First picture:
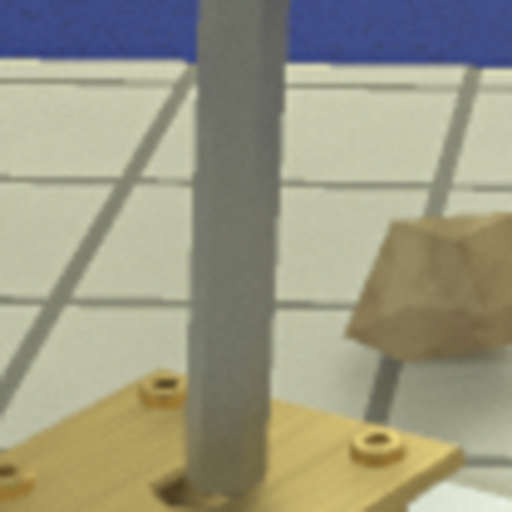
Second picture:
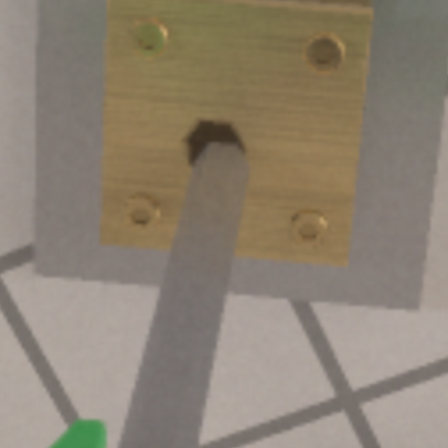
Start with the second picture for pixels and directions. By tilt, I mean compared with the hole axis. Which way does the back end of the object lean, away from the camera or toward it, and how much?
Away from the camera, 7 degrees.
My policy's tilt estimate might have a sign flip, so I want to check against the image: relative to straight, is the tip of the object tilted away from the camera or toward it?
The tip is tilted toward the camera.
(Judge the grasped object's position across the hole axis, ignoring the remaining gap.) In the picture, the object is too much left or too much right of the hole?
Too much right
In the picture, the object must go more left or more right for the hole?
More left
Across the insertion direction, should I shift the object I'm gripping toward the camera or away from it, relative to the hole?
I should shift it toward the camera.
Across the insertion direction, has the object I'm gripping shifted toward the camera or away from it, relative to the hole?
It has shifted away from the camera.
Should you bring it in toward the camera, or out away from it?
In toward the camera
